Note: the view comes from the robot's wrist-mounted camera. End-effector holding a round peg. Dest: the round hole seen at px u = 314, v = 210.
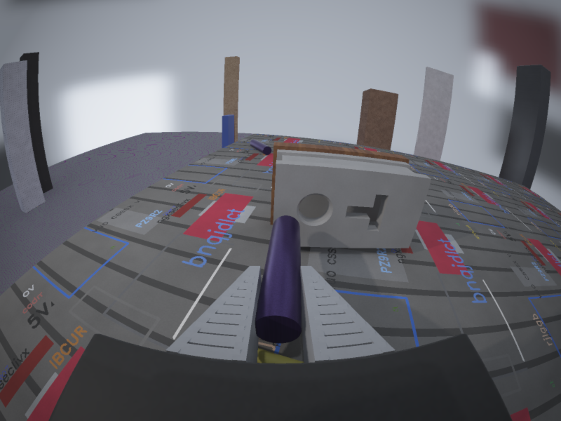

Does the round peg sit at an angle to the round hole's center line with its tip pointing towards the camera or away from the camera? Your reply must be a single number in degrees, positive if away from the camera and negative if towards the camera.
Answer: +3.7

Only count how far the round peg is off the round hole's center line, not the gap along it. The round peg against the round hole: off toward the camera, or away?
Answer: away

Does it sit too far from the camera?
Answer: Yes.

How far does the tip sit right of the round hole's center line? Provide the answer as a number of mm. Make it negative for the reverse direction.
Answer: -17.8

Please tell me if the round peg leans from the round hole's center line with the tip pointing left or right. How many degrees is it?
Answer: 2.7 deg right

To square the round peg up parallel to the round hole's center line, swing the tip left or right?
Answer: Left
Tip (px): (286, 227)
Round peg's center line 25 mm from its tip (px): (284, 252)
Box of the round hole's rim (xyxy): [299, 195, 330, 224]
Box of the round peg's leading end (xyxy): [272, 215, 300, 239]
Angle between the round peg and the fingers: 3.7 deg
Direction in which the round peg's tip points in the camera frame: [0.06, -0.40, 0.91]
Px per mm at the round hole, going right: 1.7
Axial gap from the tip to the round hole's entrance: 8.1 mm
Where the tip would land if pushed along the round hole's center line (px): (286, 220)
